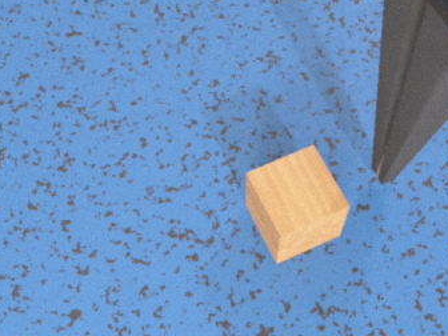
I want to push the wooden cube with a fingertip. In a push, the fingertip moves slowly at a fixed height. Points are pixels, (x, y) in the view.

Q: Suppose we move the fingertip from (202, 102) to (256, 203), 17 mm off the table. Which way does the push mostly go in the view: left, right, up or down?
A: down

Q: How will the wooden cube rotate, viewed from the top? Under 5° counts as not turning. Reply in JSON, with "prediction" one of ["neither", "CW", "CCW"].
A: {"prediction": "CCW"}
